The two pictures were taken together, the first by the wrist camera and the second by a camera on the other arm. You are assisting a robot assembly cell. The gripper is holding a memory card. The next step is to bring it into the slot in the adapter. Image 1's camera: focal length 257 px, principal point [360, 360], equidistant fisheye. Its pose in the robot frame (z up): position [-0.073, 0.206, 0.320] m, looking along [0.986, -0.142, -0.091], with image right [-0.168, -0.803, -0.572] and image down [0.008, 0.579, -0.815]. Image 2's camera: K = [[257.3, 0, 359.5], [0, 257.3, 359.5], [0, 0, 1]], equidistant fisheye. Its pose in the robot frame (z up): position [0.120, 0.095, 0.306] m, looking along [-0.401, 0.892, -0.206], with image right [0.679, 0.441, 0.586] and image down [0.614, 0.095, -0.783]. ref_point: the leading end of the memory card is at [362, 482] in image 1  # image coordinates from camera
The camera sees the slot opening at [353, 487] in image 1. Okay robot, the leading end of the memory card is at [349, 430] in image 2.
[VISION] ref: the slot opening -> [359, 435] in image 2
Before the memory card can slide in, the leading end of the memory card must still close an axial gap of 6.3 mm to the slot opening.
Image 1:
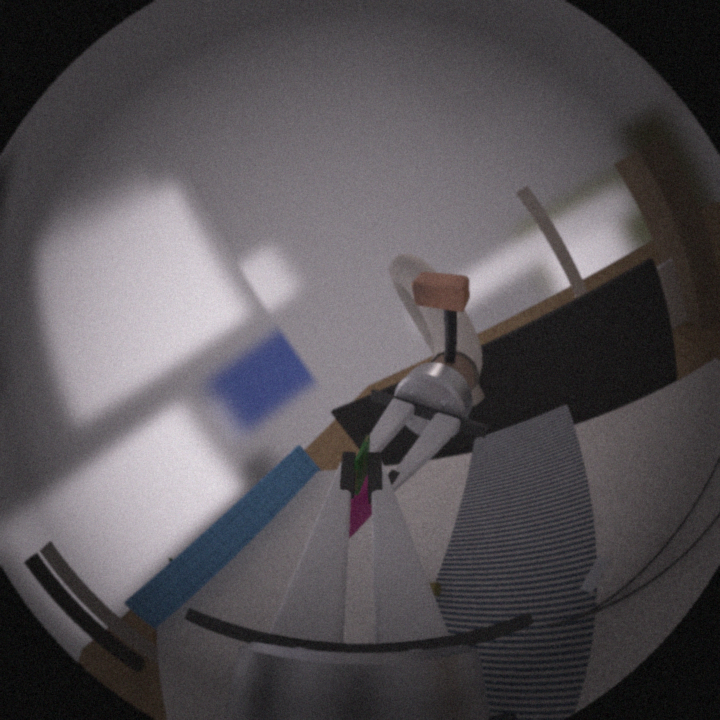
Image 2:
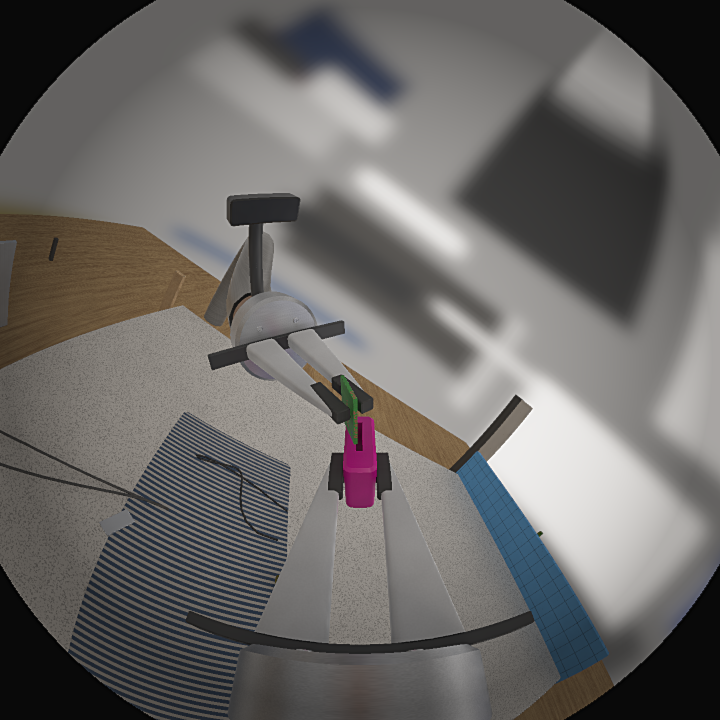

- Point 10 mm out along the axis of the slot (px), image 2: [359, 423]
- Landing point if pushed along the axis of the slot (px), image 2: [349, 438]
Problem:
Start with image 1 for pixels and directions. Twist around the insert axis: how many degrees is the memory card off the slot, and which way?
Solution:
19°, counterclockwise
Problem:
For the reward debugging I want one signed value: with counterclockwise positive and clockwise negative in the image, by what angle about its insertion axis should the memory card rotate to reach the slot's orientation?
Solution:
-19°
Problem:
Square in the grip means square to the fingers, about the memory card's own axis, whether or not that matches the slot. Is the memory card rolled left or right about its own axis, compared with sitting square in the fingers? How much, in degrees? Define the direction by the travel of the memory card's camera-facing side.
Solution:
Left, 17°
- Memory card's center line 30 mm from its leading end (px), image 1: [362, 449]
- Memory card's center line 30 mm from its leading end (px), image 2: [348, 389]
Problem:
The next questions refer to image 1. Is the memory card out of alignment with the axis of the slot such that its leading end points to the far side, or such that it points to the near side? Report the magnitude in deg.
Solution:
0°
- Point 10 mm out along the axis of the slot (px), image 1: [353, 477]
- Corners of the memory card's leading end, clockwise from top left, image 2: [342, 418], [345, 418], [357, 444], [354, 444]
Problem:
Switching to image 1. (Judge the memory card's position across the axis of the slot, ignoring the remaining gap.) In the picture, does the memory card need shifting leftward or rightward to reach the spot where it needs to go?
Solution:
It needs shifting leftward.
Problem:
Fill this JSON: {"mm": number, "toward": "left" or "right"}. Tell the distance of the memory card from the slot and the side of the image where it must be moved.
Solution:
{"mm": 6.1, "toward": "left"}
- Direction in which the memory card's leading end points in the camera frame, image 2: [0.00, 0.89, 0.46]
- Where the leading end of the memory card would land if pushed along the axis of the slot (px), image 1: [362, 488]
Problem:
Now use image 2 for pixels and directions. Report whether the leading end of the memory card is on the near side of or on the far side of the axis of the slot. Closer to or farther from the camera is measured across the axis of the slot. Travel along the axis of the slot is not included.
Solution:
Near side
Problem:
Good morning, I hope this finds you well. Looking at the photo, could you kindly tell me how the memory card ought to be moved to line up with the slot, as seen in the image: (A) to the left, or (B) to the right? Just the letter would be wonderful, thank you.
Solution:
B
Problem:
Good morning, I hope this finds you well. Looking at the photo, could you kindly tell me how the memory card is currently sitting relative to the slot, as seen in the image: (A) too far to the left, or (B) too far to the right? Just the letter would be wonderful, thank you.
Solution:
A
